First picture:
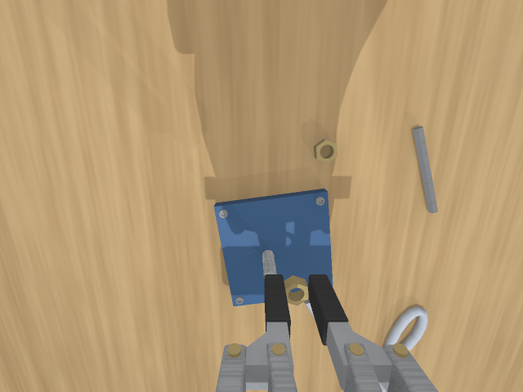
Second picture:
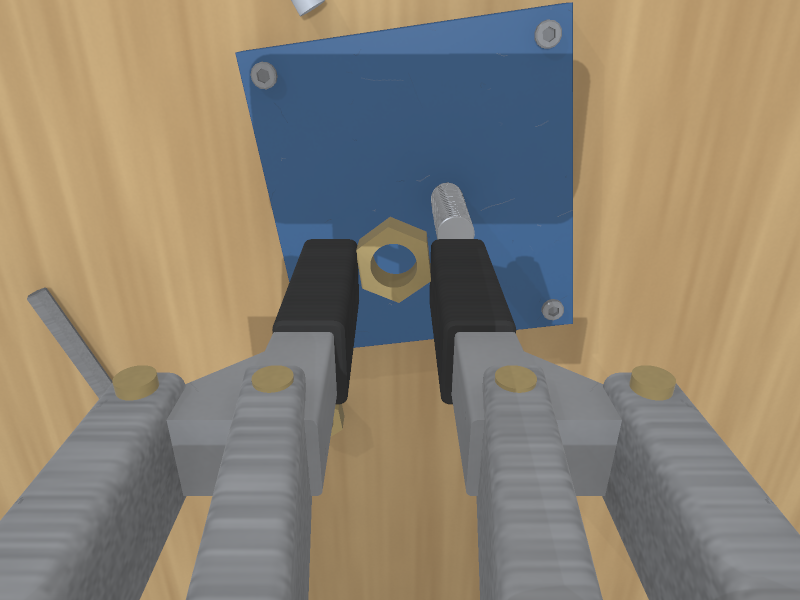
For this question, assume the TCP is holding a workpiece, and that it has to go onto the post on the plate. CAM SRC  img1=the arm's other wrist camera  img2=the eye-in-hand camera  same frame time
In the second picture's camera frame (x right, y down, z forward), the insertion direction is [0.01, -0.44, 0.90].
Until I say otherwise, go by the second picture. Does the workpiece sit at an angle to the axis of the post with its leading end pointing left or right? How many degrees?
right, 2°
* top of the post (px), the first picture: [270, 277]
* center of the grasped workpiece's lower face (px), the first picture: [293, 286]
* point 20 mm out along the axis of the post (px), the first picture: [273, 301]
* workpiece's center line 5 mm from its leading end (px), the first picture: [295, 292]
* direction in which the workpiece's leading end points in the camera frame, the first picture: [-0.05, -0.31, 0.95]
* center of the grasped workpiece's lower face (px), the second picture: [395, 253]
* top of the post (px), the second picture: [455, 234]
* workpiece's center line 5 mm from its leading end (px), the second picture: [394, 262]
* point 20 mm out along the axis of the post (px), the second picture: [465, 273]
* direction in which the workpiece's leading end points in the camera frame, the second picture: [0.05, -0.41, 0.91]
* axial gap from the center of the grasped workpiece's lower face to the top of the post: 0.0089 m
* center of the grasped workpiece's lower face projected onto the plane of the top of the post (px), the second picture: [395, 237]
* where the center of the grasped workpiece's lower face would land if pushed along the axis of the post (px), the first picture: [291, 276]
